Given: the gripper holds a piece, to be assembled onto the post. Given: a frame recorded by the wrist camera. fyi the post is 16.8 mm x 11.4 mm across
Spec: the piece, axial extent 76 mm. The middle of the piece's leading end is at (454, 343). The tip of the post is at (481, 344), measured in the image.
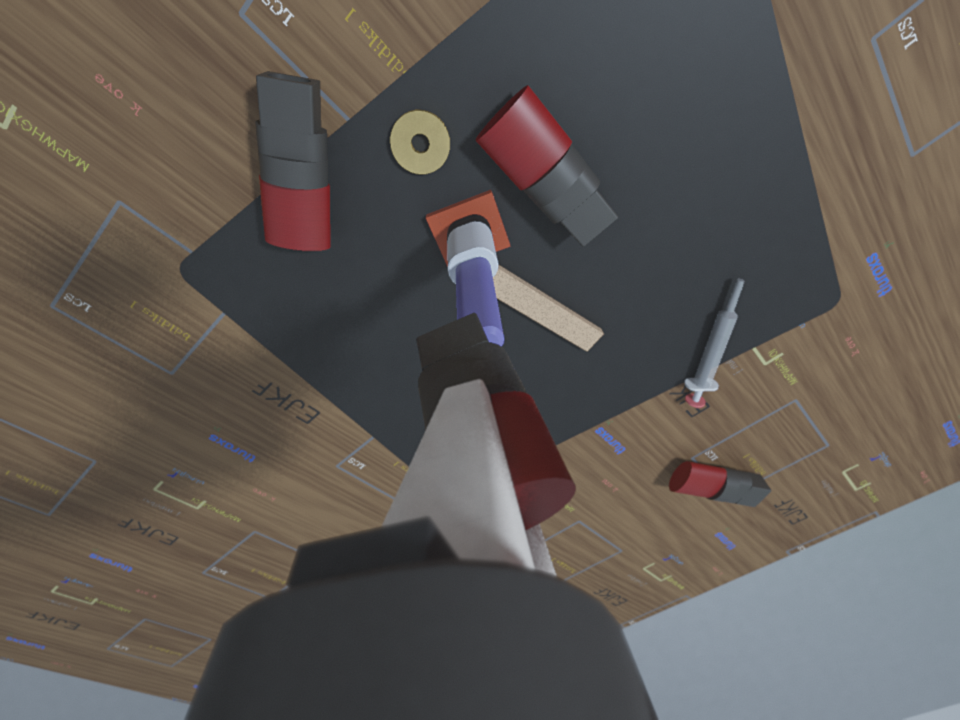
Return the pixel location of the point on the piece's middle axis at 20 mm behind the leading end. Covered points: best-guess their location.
(464, 375)
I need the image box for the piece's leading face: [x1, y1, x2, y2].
[414, 311, 492, 374]
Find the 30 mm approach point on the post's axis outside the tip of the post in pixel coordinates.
(487, 399)
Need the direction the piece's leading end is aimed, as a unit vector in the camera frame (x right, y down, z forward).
[-0.20, -0.53, 0.82]
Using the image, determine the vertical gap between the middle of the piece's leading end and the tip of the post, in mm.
1.9 mm
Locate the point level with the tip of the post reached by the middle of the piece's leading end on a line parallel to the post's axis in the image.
(454, 340)
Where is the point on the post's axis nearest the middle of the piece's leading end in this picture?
(481, 348)
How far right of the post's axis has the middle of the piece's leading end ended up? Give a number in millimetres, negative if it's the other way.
-9.6
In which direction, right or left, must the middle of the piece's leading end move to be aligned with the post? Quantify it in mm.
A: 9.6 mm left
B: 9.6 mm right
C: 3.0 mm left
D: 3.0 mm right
B
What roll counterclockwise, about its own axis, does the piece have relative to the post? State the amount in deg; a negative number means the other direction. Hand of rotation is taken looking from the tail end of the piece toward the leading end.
0
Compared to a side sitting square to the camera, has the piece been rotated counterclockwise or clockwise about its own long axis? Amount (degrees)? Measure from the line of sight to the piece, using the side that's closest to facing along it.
Counterclockwise, 7 deg
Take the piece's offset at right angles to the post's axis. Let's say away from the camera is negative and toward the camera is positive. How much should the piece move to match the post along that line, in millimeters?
-2.7 mm
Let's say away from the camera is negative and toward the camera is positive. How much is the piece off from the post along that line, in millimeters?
+2.7 mm
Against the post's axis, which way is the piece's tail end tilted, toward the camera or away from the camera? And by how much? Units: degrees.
Toward, 3 deg
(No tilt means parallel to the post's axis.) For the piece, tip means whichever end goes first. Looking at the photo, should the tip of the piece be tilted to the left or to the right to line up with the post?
To the right.
